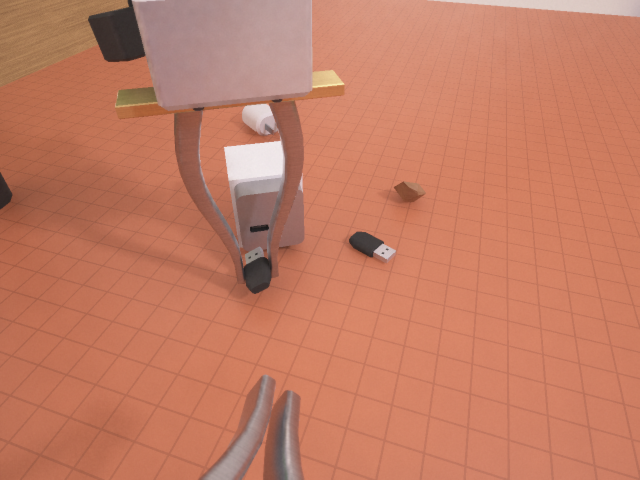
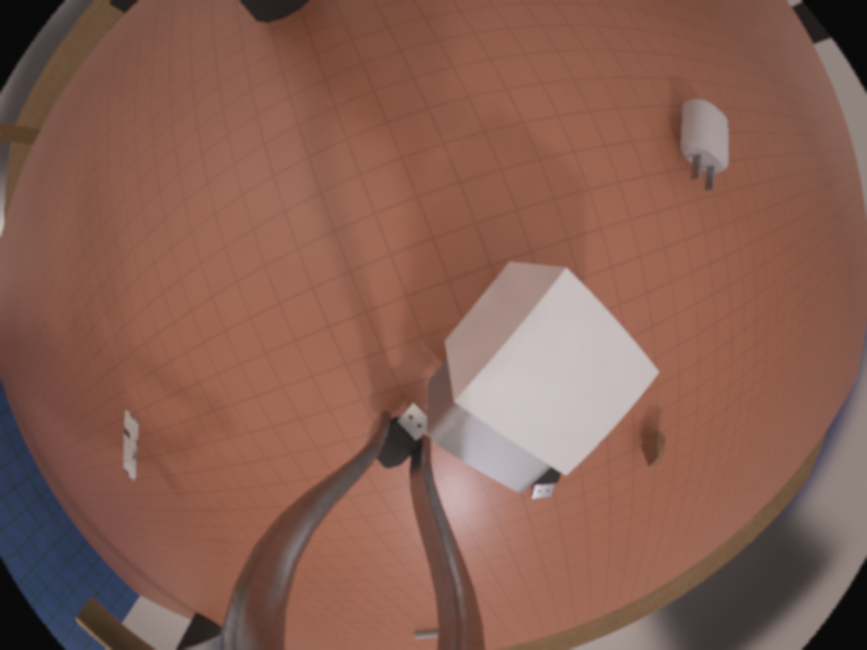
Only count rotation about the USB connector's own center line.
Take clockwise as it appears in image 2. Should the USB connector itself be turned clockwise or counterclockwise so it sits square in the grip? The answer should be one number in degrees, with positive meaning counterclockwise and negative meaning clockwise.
26.4
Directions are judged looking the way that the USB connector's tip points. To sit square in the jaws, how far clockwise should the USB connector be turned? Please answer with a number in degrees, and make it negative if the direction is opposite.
26.4
